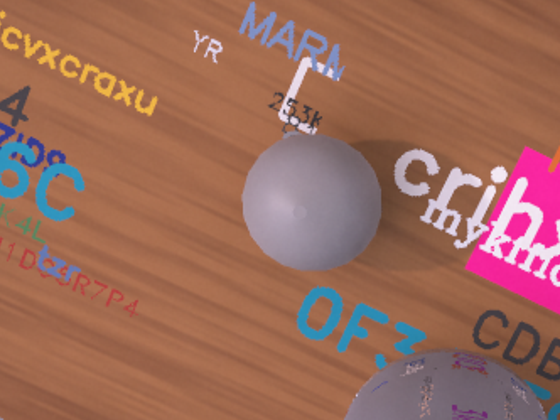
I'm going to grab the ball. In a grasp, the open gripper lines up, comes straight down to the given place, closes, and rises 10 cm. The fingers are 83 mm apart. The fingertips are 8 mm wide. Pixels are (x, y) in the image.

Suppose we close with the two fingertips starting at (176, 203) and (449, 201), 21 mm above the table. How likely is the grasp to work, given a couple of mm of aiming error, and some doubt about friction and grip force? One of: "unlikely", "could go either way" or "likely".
likely
